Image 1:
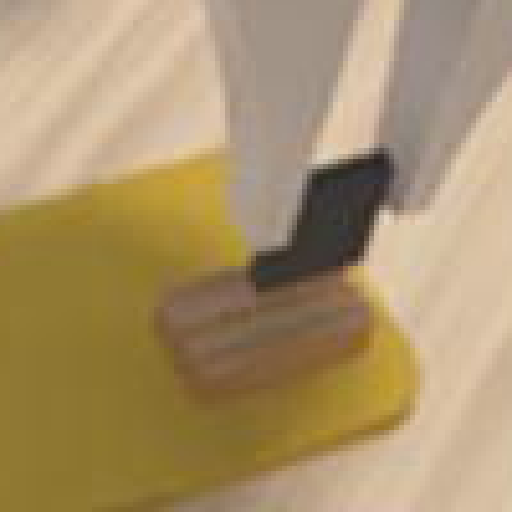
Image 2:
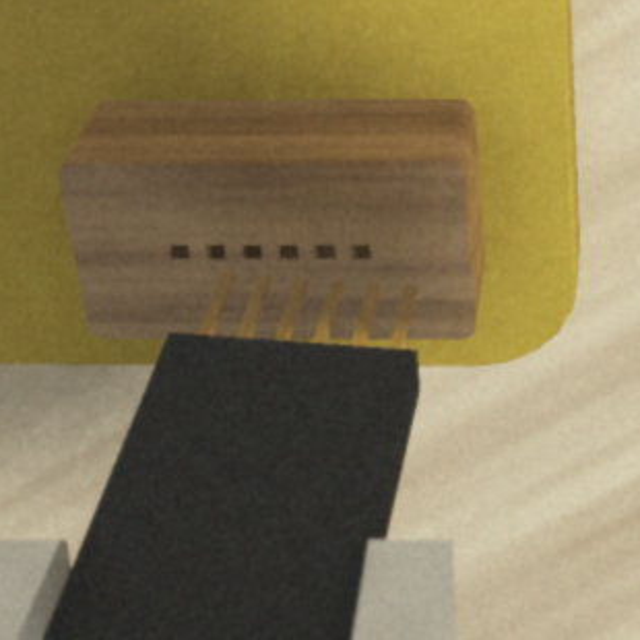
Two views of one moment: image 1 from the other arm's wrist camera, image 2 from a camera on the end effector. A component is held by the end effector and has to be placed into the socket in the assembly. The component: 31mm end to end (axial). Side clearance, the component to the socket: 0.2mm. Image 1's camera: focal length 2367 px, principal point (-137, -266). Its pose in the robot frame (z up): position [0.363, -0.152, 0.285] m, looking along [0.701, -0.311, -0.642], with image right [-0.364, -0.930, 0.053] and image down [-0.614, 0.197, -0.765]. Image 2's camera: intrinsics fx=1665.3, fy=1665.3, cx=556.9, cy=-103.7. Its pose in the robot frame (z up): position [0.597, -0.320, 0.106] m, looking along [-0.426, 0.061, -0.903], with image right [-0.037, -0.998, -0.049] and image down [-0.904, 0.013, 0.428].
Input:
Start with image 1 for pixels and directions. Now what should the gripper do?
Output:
Swing the component's rear end 6 degrees away from the viewer, pivoting on its tip. Roll it 2 degrees anticlockwise, as seen from its rear end. Shift the component 3.4 mm to the left and 1.7 mm toward the viewer. Then guide it straight in.
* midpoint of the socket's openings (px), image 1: (267, 306)
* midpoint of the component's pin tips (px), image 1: (296, 296)
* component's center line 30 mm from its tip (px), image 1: (334, 177)
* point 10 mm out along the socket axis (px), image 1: (279, 261)
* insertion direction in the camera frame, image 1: [-0.05, 0.76, 0.64]
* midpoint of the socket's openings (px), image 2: (270, 253)
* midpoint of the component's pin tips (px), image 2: (319, 282)
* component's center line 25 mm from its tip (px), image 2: (217, 602)
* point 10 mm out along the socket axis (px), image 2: (238, 351)
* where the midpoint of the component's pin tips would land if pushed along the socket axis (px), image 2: (324, 265)
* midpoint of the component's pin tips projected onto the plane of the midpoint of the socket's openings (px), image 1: (294, 304)

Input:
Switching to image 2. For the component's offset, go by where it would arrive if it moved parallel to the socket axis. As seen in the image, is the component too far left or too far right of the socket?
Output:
Too far right

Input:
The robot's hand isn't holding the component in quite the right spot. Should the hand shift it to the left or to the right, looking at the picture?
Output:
It should shift it to the left.
